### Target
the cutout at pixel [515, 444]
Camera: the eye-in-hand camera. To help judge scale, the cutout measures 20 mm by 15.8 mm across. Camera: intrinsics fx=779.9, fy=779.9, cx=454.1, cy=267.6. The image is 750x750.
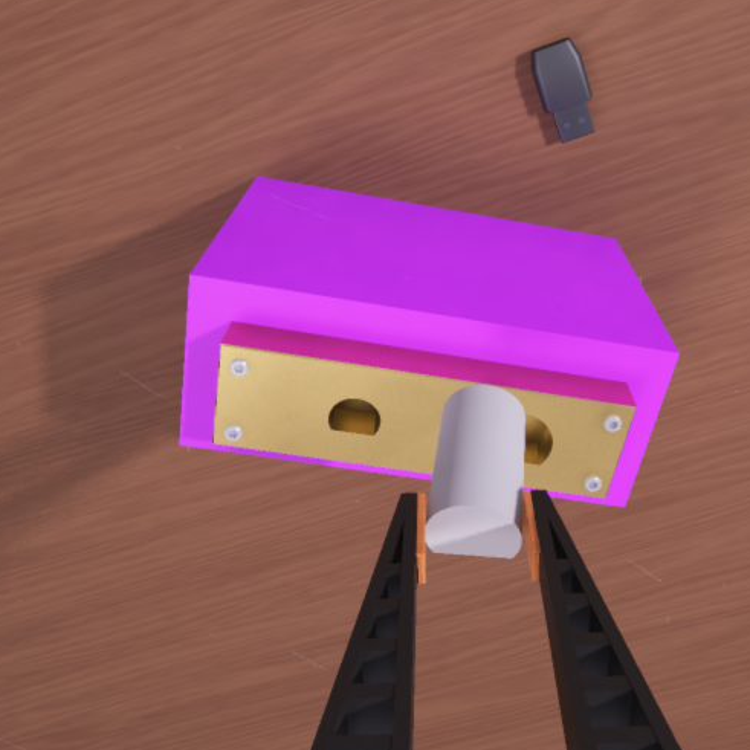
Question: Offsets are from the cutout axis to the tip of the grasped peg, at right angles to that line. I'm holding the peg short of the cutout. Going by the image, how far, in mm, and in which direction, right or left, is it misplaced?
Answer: 7.2 mm, left
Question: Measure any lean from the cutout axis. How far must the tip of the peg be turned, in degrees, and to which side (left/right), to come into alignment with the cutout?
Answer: 8 degrees, left
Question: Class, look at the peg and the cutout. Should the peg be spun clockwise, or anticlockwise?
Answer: clockwise
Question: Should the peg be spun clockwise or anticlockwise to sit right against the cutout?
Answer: clockwise
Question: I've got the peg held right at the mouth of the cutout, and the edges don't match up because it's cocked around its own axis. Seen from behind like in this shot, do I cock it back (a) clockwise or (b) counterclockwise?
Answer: a
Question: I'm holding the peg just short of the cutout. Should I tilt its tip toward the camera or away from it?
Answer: Away from the camera.
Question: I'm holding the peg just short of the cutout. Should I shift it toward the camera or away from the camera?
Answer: I should shift it away from the camera.
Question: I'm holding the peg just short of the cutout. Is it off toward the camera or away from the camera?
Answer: It's off toward the camera.
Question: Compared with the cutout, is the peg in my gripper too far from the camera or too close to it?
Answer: It's too close to the camera.
